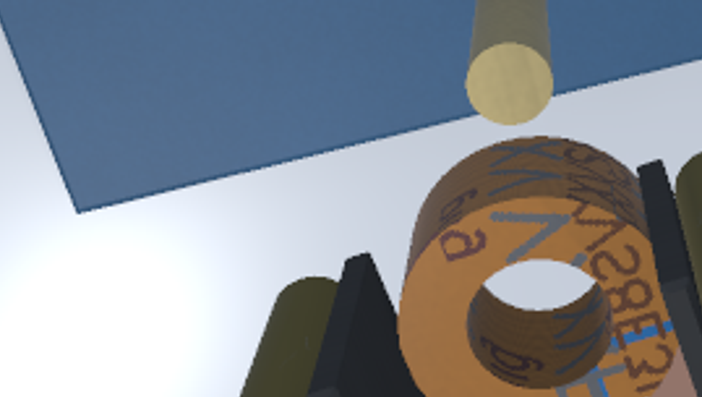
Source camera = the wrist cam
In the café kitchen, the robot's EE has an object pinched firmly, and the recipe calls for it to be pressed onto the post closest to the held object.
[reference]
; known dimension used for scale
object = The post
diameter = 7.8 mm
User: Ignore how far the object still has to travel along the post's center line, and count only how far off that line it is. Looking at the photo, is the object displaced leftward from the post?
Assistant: No
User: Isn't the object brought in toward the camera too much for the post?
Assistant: No
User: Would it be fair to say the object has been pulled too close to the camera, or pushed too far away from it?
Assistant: pushed
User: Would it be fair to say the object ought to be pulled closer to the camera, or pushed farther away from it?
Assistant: pulled
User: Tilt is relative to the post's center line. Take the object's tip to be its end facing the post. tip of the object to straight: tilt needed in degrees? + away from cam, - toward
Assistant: +2°
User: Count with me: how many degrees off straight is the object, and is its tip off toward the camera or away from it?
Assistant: 2 degrees, toward the camera.
